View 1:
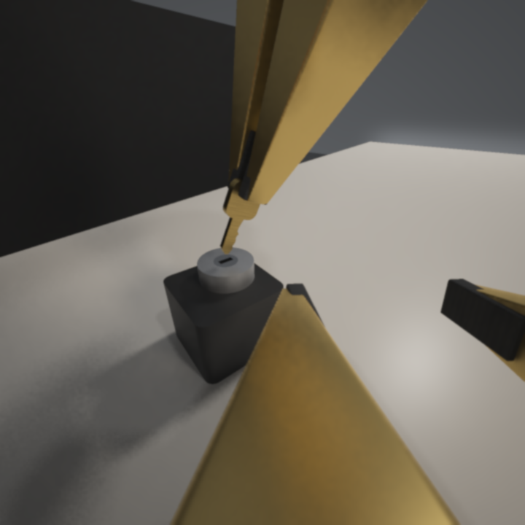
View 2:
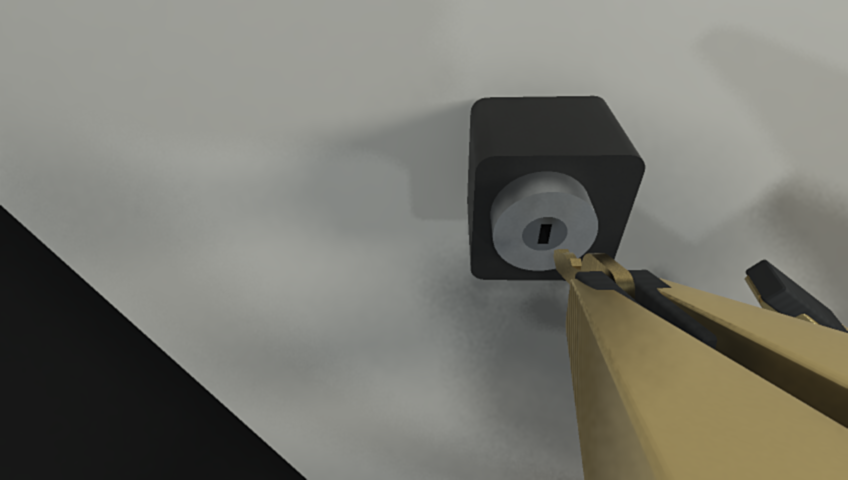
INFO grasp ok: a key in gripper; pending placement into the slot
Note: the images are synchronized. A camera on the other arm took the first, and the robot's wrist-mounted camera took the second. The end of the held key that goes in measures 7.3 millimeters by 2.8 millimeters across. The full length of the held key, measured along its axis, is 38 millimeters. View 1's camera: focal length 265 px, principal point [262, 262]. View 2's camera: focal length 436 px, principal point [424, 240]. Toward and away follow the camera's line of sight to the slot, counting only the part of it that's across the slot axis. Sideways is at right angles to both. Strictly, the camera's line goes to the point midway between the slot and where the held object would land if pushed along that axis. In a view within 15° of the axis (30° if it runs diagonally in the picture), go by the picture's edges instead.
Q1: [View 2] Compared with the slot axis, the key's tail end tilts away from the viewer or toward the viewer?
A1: toward
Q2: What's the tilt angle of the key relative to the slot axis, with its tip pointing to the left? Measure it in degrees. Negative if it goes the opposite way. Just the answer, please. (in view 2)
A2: 13
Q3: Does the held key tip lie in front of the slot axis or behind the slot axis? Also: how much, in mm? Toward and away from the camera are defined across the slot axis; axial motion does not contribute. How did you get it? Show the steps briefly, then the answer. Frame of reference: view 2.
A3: View 2: tip at [558, 253], slot at [544, 234]
View 1: tip at [225, 252], slot at [225, 260]
Let g be the gap along the axis, d the offset away from view 2's camera, and s the offset to the right in view 2
s ≈ 2.4 mm
In view 2 it looks 6.4 mm out along the axis: 0.66 g + 0.75 d - 0.01 s = 6.4
In view 1 it looks 4.1 mm out along the axis: 0.86 g - 0.38 d - 0.35 s = 4.1
Solving: g = 6.9 mm, d = 2.5 mm
=> 2.5 mm behind
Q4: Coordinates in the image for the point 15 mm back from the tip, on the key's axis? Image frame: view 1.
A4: [234, 226]
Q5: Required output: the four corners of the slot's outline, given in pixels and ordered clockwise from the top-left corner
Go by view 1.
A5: [217, 261], [230, 257], [233, 259], [220, 264]
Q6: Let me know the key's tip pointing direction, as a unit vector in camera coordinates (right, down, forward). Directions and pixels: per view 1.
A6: [-0.36, 0.85, 0.38]
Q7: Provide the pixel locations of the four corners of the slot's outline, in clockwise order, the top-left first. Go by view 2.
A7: [540, 223], [552, 224], [548, 244], [537, 244]
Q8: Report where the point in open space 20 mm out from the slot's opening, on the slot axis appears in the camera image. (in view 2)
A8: [556, 282]
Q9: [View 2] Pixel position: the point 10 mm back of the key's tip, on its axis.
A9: [571, 266]
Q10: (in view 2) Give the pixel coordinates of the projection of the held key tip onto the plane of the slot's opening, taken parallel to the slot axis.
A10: [554, 238]
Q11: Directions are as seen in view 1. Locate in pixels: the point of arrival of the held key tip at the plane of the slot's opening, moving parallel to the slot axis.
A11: [226, 263]
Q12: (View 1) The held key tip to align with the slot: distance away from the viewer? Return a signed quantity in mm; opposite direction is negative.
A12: 3.4
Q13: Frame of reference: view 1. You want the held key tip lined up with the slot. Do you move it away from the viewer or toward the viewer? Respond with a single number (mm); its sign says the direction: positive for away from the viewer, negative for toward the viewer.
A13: 3.4
